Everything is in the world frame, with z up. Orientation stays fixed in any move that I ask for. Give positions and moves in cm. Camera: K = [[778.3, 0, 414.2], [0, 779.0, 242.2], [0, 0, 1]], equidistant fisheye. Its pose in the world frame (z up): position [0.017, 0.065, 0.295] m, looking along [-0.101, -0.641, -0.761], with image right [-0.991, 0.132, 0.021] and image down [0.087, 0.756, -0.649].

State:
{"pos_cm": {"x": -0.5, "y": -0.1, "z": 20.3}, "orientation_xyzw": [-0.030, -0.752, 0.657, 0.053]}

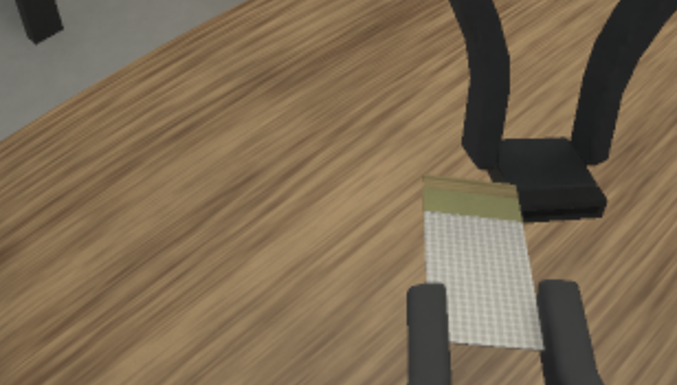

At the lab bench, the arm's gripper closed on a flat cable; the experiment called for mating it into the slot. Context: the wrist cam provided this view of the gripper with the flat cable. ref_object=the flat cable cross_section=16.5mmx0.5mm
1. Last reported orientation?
[-0.030, -0.752, 0.657, 0.053]

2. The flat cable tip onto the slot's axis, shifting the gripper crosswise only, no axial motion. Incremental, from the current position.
{"x": -2.4, "y": -0.1, "z": -2.1}

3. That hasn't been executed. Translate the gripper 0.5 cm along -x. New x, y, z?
{"x": -1.0, "y": -0.1, "z": 20.3}
